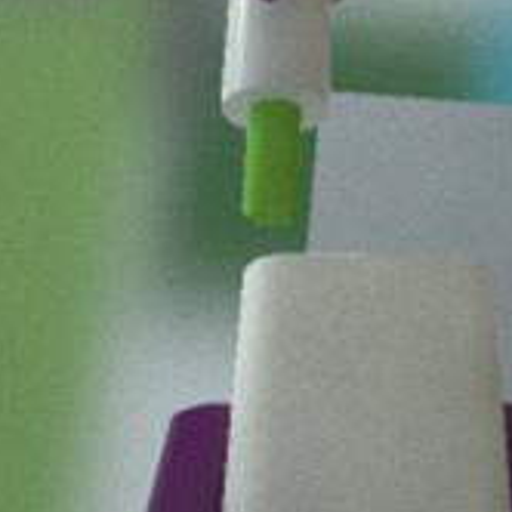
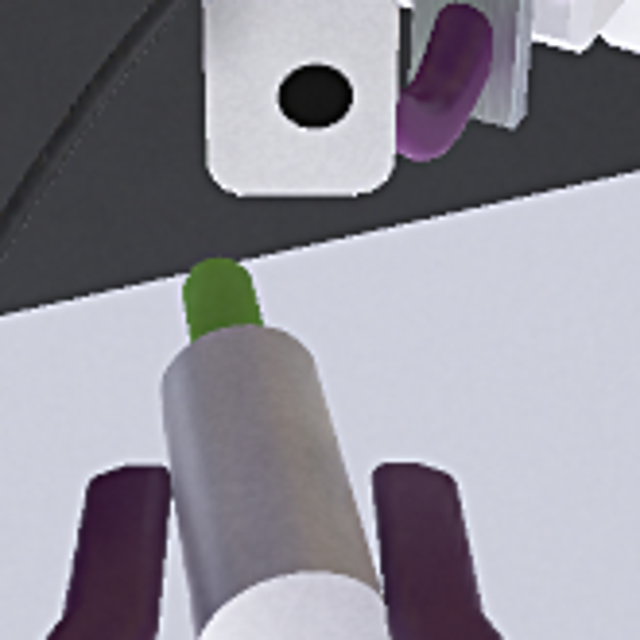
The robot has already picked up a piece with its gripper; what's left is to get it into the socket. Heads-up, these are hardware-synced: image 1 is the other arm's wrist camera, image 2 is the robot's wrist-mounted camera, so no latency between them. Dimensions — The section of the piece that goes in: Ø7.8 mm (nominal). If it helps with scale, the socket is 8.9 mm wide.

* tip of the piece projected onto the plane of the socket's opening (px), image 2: (220, 190)
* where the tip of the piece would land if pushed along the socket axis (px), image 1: (261, 334)
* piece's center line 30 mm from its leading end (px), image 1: (279, 31)
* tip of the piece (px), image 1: (270, 217)
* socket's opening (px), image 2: (315, 96)
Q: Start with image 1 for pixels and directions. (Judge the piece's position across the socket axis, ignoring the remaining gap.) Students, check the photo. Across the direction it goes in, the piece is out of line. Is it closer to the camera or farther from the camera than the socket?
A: Farther
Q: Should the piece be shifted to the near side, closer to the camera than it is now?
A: Yes
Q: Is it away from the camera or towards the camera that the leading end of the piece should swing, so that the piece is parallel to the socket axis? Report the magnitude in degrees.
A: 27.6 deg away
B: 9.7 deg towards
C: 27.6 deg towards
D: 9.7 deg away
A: B
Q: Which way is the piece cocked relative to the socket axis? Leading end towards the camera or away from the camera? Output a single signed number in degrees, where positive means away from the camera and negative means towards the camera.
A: 9.7
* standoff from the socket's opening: 0.0169 m
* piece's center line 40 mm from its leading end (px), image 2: (282, 587)
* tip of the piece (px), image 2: (215, 280)
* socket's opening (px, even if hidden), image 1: (363, 292)
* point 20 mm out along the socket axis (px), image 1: (364, 153)
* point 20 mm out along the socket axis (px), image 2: (321, 197)
